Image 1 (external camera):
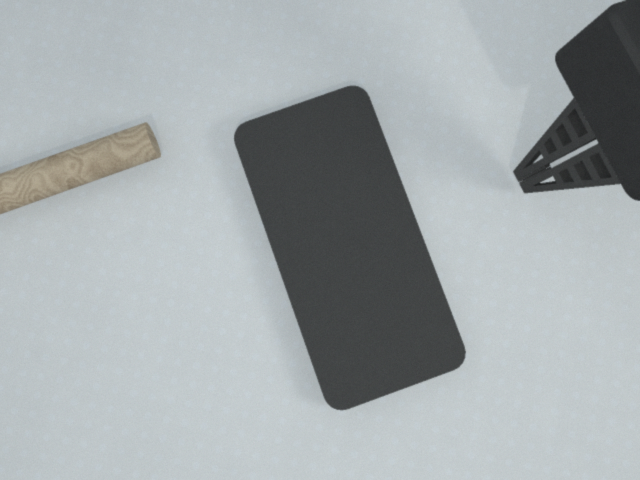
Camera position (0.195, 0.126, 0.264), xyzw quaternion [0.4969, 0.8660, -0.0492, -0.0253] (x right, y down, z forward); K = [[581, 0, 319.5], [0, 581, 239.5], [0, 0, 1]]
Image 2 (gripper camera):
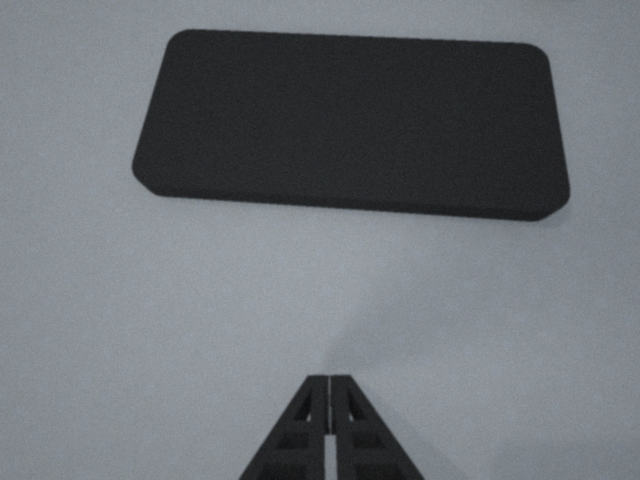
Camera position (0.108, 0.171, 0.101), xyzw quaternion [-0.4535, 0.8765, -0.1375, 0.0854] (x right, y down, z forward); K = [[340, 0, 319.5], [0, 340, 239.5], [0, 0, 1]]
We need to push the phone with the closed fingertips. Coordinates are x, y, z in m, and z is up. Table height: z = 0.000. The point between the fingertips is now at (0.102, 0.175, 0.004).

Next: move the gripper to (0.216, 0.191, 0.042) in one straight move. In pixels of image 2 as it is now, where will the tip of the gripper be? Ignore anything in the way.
(2, 19)

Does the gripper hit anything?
No.
